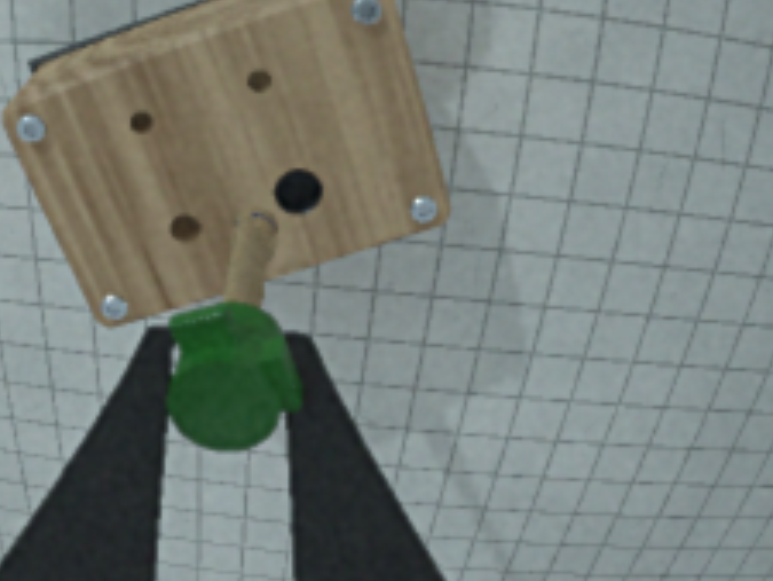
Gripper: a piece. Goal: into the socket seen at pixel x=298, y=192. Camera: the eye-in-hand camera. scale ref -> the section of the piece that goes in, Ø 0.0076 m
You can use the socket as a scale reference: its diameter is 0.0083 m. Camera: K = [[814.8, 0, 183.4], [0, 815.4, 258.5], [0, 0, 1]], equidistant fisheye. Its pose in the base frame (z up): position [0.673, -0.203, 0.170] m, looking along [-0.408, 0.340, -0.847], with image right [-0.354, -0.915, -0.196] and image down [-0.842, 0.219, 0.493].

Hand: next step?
Swing the piece's tail end 7 degrees right, pivoting on its tip. Move the piece 8.4 mm right and 1.9 mm toward the camera. Then guide it straight in.
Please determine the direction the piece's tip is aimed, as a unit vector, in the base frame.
[-0.03, 0.06, -1.00]
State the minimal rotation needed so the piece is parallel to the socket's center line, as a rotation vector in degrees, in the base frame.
[6, -2, 0]
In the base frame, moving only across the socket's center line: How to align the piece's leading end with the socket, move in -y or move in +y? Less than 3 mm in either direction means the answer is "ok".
-y
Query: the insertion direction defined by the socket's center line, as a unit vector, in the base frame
[0.00, 0.17, -0.99]
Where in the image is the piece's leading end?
(256,225)
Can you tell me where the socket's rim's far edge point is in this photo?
(301,212)
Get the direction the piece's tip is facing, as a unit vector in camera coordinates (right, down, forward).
[0.15, -0.45, 0.88]
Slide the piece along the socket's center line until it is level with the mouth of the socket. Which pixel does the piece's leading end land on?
(254,209)
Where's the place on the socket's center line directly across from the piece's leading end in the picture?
(302,208)
